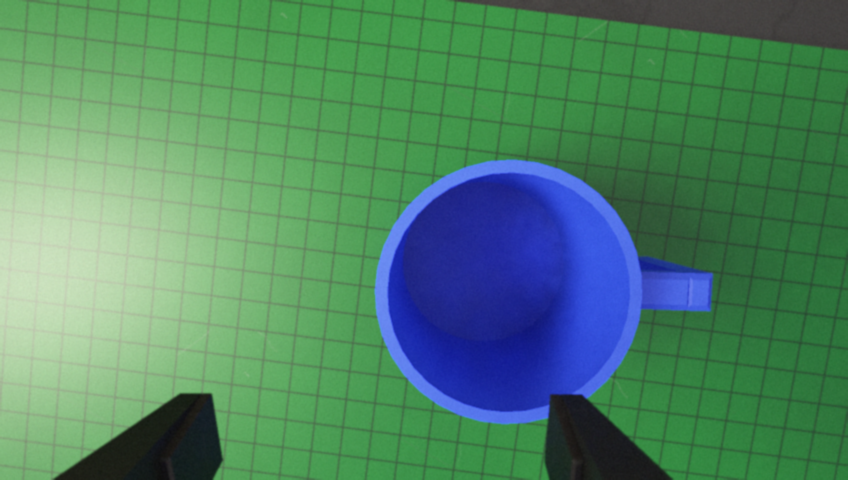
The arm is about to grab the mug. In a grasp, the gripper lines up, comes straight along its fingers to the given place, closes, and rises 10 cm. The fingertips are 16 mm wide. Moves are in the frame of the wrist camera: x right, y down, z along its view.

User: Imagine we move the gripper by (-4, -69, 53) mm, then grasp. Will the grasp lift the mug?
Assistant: No
